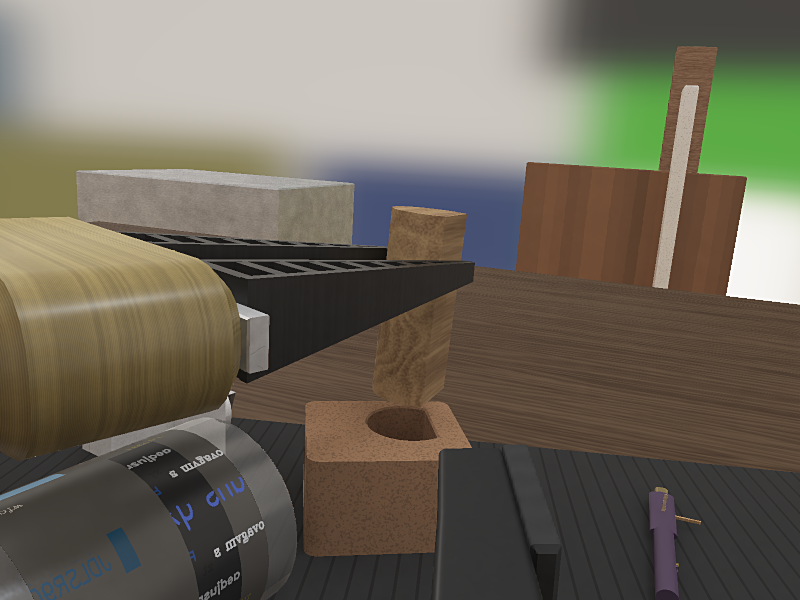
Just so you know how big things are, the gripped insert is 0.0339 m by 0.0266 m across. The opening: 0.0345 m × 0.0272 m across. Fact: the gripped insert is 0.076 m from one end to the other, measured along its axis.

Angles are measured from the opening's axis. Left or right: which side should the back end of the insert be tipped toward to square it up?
Left
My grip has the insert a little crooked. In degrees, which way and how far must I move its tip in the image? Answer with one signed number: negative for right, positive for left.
-3°
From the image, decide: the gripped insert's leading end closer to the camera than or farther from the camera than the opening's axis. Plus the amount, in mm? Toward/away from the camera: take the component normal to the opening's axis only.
4 mm farther
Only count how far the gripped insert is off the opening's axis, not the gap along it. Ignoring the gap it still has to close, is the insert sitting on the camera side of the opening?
No
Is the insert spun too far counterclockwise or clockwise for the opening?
Clockwise
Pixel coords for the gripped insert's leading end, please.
(411, 391)
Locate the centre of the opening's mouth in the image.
(407, 422)
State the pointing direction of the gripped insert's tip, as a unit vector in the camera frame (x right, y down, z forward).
[-0.11, 0.97, 0.21]
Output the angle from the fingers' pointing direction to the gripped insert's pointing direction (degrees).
93
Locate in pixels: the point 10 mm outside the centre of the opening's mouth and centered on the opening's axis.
(409, 400)
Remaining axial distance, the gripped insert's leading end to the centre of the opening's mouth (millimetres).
13 mm
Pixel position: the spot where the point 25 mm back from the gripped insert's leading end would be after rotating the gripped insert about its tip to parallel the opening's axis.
(415, 334)
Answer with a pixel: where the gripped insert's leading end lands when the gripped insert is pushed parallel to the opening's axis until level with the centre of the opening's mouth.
(409, 419)
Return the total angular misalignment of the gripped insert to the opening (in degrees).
3
